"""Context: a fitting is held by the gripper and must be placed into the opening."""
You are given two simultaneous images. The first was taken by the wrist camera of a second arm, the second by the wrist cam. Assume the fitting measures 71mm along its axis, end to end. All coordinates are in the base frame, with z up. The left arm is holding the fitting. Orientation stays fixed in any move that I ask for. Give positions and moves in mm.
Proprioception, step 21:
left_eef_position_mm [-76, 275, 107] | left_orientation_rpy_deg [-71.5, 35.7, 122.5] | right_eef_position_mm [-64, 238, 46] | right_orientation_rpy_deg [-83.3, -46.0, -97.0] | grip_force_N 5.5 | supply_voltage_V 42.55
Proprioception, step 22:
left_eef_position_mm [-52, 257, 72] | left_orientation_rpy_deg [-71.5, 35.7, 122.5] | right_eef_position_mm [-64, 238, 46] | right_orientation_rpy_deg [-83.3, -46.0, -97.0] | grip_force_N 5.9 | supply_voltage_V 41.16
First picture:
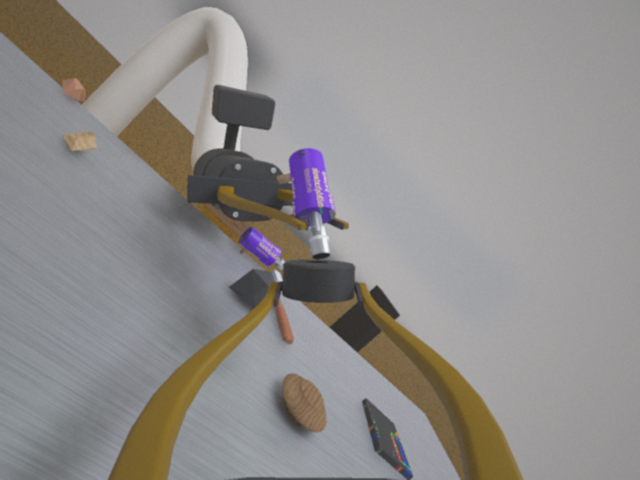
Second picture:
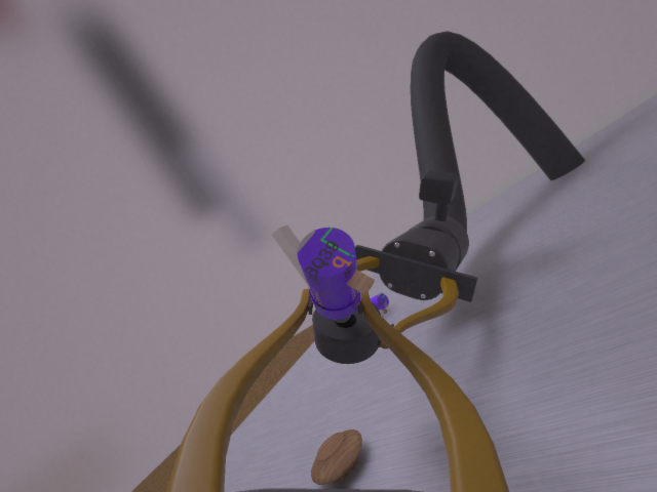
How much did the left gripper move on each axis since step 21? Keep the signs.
[24, -18, -35]
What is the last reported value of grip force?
5.9 N
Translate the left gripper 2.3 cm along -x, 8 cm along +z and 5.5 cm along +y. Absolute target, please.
[-75, 312, 152]
